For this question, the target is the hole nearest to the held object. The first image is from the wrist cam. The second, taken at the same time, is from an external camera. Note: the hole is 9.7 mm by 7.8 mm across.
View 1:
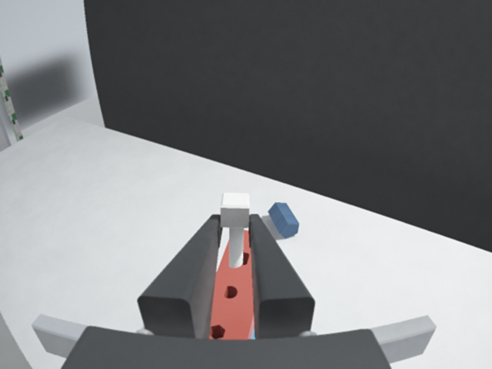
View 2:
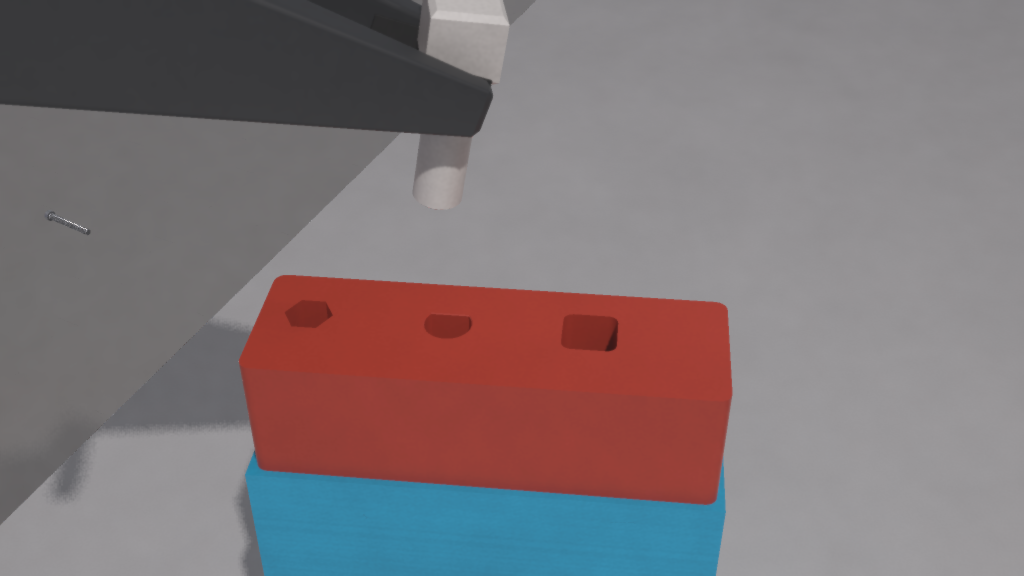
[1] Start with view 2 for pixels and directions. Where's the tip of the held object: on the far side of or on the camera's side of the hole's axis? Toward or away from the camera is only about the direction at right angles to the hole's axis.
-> Camera's side
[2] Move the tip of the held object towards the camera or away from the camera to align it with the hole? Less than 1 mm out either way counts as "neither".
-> Away
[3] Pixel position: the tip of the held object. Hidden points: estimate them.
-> (437, 195)
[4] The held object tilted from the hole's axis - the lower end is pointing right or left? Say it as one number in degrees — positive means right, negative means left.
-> -9
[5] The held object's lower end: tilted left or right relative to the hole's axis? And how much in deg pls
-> 9° left
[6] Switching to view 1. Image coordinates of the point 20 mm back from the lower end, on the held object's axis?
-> (234, 233)
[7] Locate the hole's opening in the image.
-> (229, 292)
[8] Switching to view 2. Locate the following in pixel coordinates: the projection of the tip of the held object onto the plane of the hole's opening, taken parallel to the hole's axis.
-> (443, 335)
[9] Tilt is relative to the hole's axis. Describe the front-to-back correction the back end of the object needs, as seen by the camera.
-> Leaning away from the camera
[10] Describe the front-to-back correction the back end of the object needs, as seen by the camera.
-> Leaning away from the camera
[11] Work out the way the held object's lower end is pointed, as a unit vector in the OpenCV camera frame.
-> [-0.16, 0.77, 0.62]
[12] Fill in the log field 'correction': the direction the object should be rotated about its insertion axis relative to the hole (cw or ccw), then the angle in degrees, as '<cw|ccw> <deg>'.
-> cw 14
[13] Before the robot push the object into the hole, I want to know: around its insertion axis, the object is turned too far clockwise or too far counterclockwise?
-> Too far counterclockwise
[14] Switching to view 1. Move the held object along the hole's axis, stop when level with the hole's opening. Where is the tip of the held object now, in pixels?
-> (236, 293)
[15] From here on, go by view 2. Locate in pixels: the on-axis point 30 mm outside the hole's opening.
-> (442, 199)
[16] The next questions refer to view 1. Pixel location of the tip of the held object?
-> (234, 262)
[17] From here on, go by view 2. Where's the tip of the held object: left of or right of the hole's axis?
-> Left
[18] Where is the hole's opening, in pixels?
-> (447, 323)
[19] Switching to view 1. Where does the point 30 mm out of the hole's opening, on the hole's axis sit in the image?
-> (227, 264)
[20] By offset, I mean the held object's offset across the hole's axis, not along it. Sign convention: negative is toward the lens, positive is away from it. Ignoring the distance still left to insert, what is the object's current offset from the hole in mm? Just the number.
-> -1.6
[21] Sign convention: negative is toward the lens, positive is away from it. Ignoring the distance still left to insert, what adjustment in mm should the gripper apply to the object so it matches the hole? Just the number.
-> 1.6
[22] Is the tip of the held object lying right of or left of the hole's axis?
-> Right
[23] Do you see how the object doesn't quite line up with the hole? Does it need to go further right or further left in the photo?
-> It needs to go further left.
